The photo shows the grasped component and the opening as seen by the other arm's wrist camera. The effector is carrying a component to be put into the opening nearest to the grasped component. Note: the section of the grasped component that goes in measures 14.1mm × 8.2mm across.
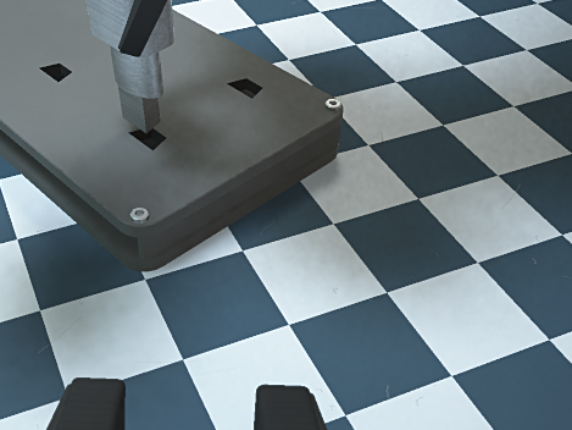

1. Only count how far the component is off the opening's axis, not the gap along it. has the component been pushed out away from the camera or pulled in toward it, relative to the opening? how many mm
pushed out away from the camera, 3.6 mm
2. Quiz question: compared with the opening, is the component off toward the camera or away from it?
Away from it
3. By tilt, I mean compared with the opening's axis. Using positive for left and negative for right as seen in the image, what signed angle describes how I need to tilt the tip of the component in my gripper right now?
3°
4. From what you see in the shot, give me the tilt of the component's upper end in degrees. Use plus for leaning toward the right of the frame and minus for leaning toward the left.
-3°
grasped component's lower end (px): (143, 121)
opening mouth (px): (149, 136)
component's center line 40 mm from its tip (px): (130, 18)
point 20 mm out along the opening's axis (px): (146, 89)
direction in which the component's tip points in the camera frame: [0.06, 0.74, 0.67]
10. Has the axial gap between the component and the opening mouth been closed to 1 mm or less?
no
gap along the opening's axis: 0.42 cm
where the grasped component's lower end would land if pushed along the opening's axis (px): (144, 131)
